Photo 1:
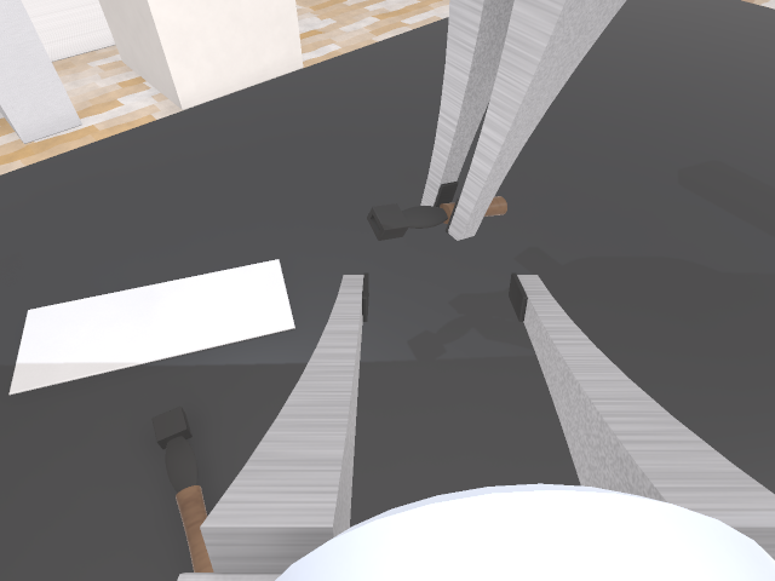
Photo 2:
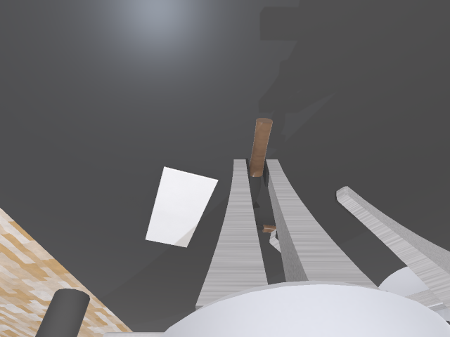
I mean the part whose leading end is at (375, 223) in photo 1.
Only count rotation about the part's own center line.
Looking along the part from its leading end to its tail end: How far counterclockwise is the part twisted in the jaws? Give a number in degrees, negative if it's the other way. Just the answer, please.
-17

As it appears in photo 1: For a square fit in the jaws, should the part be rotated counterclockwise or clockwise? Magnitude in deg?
counterclockwise, 17 deg
